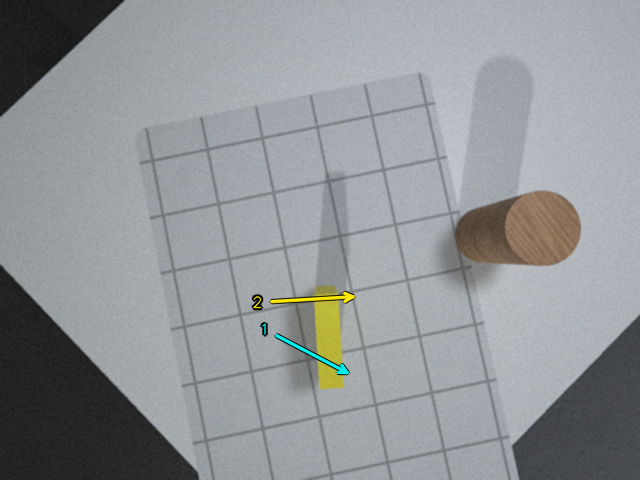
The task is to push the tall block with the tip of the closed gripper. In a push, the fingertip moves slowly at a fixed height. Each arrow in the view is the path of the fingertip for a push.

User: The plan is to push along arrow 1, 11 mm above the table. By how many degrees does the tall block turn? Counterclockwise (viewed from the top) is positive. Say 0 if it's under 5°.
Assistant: 37

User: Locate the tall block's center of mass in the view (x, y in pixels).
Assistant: [327, 330]
